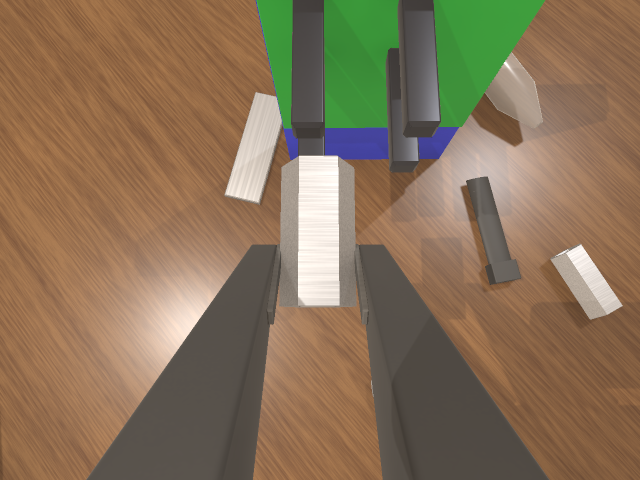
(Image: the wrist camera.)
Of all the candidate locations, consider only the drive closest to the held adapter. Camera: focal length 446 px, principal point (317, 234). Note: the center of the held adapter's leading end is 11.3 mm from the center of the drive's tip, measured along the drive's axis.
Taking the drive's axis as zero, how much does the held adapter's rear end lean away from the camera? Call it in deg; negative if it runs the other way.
1

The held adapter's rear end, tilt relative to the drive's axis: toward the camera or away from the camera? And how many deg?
1° away

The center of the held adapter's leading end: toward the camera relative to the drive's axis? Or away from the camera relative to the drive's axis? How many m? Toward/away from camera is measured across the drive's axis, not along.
0.0027 m toward

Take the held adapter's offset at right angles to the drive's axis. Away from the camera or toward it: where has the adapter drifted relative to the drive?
Toward it

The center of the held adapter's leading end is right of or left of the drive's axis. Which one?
Right

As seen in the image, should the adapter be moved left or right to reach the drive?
Left

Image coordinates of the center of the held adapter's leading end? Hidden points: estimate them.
(317, 166)

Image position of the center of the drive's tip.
(308, 133)

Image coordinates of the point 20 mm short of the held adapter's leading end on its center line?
(317, 236)

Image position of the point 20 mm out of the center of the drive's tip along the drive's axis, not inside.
(307, 199)

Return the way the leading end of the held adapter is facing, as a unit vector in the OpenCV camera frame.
[0.00, -0.98, 0.19]

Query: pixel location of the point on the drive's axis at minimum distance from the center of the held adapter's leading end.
(308, 169)

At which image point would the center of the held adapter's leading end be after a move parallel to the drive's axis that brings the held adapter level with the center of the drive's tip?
(317, 129)

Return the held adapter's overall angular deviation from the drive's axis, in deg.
1
